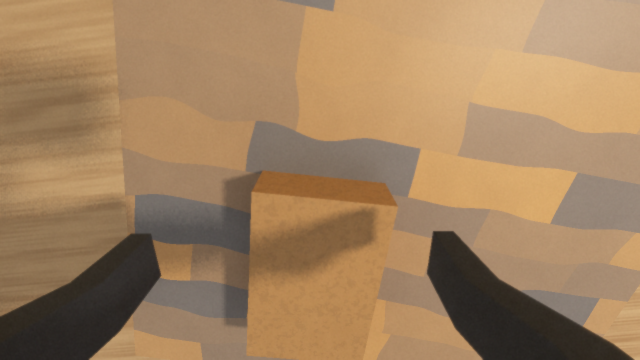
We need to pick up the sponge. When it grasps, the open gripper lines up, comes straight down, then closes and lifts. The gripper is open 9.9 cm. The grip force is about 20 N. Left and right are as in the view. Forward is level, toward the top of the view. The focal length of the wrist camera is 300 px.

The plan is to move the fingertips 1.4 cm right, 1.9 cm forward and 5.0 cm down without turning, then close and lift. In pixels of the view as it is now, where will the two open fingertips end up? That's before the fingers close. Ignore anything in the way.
(227, 162) and (428, 160)

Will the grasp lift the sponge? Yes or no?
No
